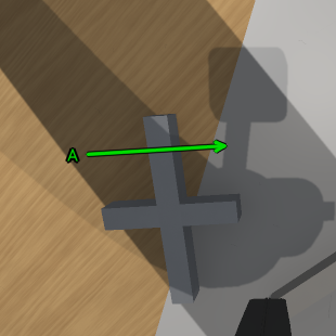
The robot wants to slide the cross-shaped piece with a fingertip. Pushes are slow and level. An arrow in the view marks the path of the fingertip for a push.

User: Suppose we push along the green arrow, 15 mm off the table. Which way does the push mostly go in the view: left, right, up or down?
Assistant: right

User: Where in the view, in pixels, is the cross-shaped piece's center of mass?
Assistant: (173, 211)

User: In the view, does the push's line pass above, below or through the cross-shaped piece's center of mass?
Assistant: Above it

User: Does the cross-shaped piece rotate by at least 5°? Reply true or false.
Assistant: true
